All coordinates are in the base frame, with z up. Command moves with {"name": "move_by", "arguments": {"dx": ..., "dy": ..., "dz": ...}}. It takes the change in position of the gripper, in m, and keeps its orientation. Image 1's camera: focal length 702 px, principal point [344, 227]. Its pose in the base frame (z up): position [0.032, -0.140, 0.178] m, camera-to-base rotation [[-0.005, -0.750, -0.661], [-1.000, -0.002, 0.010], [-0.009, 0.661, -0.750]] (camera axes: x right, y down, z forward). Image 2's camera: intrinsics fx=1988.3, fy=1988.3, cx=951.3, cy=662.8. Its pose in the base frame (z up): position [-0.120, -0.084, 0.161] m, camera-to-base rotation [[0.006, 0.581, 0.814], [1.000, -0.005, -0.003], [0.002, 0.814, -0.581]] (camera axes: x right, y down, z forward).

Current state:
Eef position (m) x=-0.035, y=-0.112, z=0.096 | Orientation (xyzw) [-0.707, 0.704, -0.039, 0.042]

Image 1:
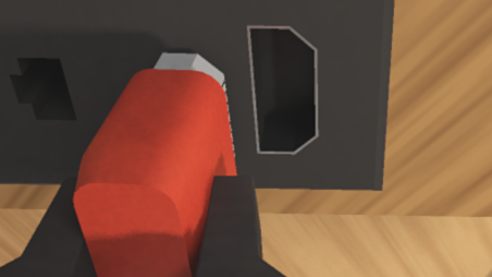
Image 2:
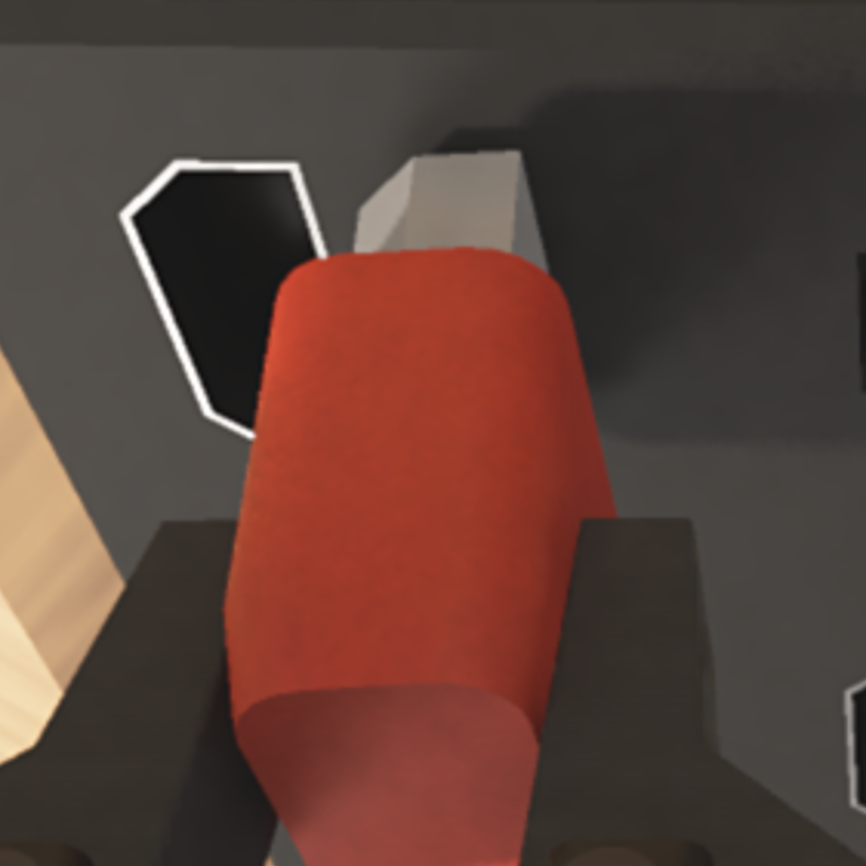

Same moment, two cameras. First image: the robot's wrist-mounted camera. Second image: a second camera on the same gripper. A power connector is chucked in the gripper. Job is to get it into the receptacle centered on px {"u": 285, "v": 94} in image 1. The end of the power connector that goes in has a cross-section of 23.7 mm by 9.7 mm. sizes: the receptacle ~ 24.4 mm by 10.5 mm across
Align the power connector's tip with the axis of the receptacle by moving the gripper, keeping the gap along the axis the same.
{"name": "move_by", "arguments": {"dx": 0.003, "dy": -0.015, "dz": 0.000}}
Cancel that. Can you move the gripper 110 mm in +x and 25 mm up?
{"name": "move_by", "arguments": {"dx": 0.110, "dy": 0.000, "dz": 0.025}}
